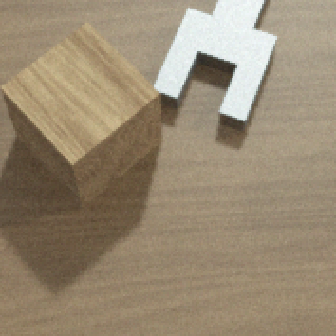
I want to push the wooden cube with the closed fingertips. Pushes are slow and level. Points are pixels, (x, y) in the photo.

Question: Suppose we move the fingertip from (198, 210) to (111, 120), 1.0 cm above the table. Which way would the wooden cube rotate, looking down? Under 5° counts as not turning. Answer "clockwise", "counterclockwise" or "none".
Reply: counterclockwise
